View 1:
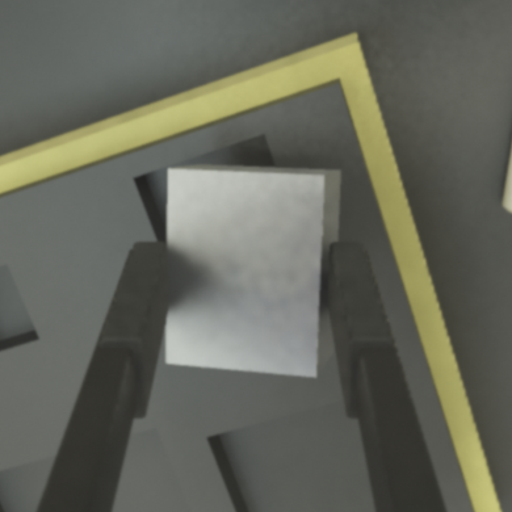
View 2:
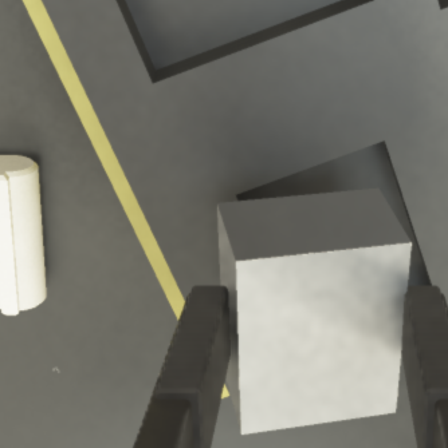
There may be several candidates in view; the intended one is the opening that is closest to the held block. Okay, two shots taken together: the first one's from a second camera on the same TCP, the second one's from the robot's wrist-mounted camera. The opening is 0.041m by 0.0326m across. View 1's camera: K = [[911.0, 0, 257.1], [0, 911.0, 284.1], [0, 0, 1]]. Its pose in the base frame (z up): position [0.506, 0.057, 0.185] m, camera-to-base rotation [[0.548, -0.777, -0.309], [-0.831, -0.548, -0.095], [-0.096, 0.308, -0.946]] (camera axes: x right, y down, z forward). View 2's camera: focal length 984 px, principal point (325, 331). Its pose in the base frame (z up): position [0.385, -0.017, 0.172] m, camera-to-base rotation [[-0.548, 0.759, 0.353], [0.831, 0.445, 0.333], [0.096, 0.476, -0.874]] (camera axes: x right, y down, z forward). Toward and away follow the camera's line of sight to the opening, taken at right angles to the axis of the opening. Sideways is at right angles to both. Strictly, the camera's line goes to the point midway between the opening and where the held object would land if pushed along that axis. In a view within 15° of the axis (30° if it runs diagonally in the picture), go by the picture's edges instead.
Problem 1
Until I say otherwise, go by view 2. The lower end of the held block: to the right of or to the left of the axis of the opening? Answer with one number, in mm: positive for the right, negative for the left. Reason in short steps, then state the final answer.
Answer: Leading end at (298, 282), opening at (341, 252)
Gap along the axis ≈ 14.6 mm
Pushed straight in, it lands at (293, 253)
Its miss has a component of 47.1 px to the left
Scale that way ≈ 4.65 px/mm
Offset = 47.1 / 4.65 = 10.1 mm
=> -10.1
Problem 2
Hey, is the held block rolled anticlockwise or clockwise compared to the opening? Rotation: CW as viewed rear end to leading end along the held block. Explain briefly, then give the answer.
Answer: Across its leading end, its midline runs from (220, 291) to (372, 274)
Matched to the opening, that would run from (226, 312) to (370, 252)
So it's rolled about 19° clockwise
=> clockwise
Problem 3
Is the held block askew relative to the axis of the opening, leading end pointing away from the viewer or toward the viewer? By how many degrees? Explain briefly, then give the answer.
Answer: If it were straight, the held block would be seen about 26° from end-on
It's seen about 36° from end-on
Its rear end leans 36 - 26 = 10° away from the viewer, so its leading end points toward the viewer
=> toward, 10 degrees
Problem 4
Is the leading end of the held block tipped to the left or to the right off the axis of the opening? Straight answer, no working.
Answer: left
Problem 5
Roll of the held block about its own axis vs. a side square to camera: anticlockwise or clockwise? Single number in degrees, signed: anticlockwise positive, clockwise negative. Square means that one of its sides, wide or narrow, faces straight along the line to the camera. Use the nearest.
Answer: -19
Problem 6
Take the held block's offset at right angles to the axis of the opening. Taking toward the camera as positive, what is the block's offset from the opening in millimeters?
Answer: 2.3 mm
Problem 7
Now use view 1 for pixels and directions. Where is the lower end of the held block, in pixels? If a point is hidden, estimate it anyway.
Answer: (266, 258)
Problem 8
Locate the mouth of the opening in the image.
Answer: (227, 238)
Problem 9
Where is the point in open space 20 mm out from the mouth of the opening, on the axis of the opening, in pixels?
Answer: (215, 262)
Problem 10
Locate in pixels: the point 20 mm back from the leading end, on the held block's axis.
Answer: (242, 272)
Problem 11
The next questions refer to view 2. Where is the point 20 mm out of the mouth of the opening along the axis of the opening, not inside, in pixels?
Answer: (352, 293)
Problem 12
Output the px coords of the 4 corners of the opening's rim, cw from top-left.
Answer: (235, 194), (384, 140), (439, 306), (302, 353)
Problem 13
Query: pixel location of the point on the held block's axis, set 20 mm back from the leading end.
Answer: (321, 340)
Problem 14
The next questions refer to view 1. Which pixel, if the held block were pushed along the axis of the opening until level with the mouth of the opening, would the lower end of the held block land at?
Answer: (271, 241)
